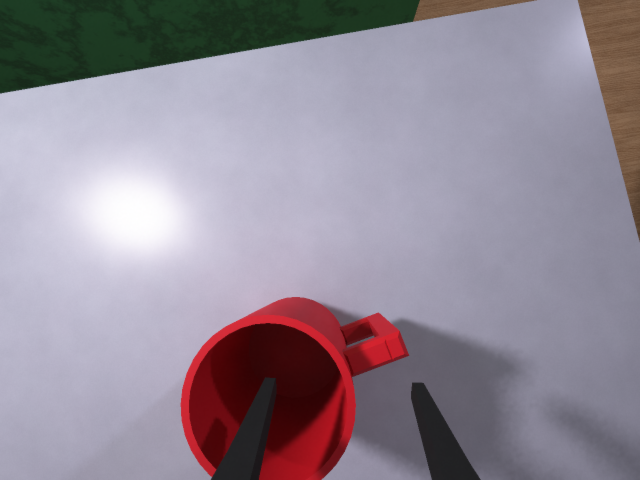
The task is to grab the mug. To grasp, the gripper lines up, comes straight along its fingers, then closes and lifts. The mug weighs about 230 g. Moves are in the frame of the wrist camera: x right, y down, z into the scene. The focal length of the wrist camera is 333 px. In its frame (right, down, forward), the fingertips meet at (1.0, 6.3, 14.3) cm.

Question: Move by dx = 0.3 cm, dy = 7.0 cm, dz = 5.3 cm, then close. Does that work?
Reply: No

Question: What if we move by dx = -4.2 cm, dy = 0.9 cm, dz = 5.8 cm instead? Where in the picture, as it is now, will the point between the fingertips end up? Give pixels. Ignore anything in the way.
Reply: (266, 358)

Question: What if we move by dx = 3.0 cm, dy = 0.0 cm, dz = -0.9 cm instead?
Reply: (420, 397)

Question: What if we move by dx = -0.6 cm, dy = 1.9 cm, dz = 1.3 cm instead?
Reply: (329, 416)

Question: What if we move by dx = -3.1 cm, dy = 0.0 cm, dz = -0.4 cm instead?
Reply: (269, 390)
